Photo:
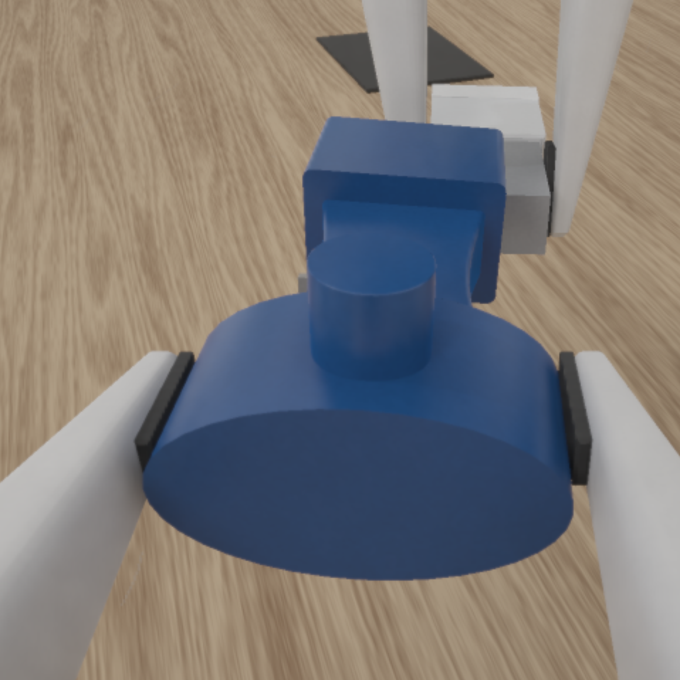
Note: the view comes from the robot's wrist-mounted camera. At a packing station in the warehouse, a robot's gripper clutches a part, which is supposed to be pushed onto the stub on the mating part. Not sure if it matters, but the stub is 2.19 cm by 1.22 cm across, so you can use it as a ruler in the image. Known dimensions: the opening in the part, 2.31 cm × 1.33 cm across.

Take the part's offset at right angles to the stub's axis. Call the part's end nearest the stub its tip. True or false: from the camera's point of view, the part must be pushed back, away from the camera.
True
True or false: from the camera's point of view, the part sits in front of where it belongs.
True
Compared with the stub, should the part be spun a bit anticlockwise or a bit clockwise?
anticlockwise
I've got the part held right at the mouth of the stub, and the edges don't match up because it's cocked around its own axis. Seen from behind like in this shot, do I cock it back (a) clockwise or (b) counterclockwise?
b
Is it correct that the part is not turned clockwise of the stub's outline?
No
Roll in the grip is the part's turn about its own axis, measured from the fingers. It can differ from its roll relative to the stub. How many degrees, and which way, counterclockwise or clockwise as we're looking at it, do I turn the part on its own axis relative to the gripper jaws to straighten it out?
4 degrees counterclockwise
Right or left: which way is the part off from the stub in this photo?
It's off to the left.
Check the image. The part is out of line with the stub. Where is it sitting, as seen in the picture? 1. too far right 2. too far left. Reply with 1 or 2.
2
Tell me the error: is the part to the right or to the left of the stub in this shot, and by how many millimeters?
To the left, 14.4 millimeters
